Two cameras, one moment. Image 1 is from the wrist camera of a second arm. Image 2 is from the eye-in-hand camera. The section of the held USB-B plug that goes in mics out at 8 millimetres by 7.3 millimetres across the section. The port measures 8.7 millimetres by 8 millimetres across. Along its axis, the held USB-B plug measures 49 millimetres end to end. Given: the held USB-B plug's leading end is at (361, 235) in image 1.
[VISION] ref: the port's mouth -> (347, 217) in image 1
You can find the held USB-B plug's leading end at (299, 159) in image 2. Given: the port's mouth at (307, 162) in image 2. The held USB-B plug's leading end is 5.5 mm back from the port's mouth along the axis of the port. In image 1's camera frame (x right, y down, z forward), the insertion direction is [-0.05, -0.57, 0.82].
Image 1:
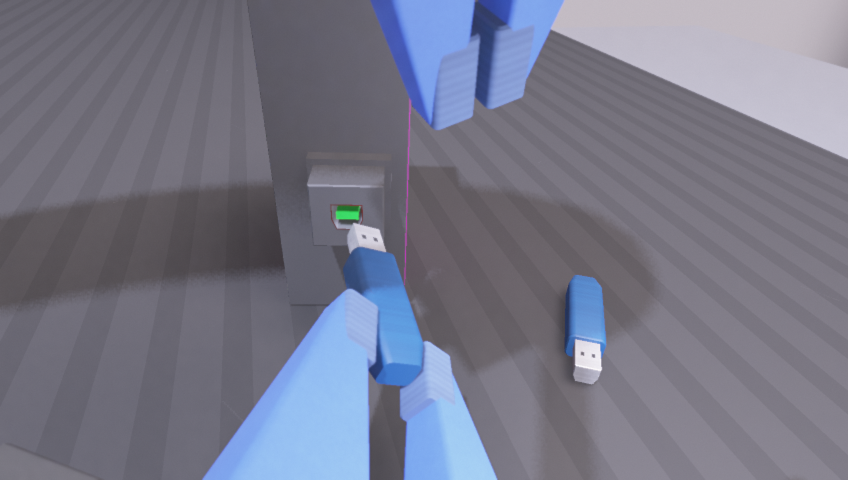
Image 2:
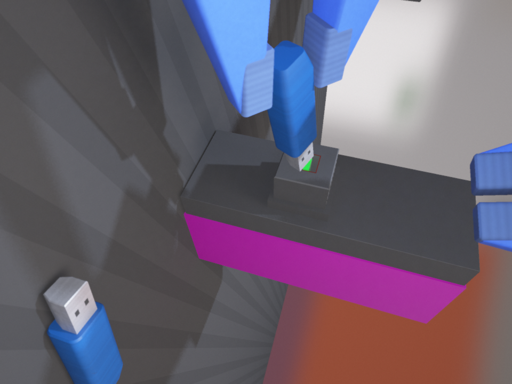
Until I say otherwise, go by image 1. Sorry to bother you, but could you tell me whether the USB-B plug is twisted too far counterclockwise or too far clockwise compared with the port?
Clockwise
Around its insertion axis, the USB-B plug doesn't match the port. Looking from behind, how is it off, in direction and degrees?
Clockwise by 25°
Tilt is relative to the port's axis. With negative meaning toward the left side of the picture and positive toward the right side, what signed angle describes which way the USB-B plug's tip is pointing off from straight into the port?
-13°
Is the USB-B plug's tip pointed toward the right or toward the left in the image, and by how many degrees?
Toward the left, 13°
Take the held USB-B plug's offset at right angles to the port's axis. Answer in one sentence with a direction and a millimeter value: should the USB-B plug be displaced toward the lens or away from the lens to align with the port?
It should be displaced 2 mm toward the lens.
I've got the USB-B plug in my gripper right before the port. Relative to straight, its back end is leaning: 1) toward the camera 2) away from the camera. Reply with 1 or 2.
2
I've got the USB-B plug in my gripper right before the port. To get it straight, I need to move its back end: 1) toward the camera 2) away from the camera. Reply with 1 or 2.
1
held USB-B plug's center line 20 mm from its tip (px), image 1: (373, 282)
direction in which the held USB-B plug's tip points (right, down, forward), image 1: [-0.26, -0.63, 0.73]
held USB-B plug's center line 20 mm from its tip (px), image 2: (294, 126)
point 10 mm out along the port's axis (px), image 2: (310, 143)
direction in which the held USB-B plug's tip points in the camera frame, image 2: [0.18, 0.44, 0.88]
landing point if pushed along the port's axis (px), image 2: (298, 168)
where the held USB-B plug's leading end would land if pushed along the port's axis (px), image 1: (362, 225)
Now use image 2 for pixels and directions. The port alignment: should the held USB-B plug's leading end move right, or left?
right
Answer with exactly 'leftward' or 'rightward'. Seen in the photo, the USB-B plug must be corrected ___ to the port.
rightward
